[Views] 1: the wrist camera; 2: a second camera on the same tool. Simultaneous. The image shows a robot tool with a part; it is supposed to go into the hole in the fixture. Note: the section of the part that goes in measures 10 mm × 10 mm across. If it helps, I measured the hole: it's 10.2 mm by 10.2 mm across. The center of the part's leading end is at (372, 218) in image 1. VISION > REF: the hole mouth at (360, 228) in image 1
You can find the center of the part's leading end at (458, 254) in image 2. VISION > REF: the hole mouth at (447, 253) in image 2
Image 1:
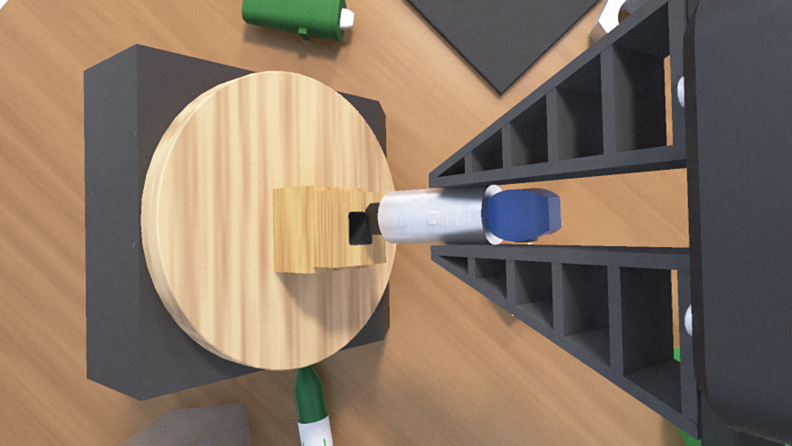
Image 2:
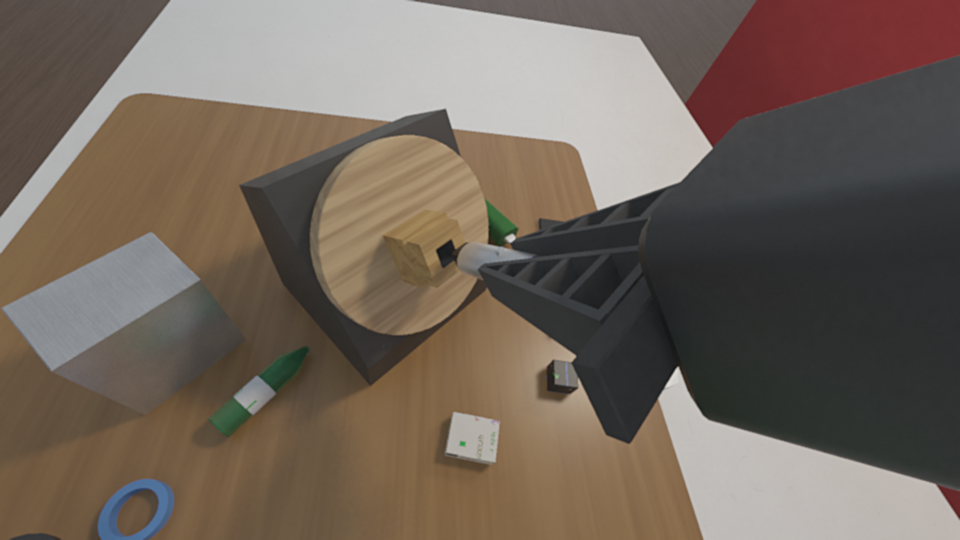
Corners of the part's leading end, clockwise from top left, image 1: (365, 208), (378, 207), (380, 227), (366, 229)
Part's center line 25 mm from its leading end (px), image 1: (434, 216)
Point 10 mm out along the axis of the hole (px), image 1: (383, 227)
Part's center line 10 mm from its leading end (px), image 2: (472, 258)
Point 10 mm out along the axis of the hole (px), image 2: (461, 257)
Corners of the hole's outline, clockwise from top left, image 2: (435, 249), (451, 239), (458, 257), (442, 268)
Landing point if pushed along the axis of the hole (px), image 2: (453, 253)
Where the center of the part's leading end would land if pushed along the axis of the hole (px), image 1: (364, 218)

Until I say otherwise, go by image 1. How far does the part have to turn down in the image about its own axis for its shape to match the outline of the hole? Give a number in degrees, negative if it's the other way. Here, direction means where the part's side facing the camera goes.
-4

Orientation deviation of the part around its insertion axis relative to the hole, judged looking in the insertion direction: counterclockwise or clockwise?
counterclockwise

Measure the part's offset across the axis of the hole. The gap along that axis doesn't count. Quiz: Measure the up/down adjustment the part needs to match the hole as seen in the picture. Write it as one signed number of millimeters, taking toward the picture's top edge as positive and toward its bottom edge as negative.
-3 mm

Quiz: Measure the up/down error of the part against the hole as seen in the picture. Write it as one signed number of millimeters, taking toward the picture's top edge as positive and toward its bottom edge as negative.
+3 mm

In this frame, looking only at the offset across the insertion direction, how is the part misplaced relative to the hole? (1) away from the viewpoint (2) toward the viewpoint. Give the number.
1

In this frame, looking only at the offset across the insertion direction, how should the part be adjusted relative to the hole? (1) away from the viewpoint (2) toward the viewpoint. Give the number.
2
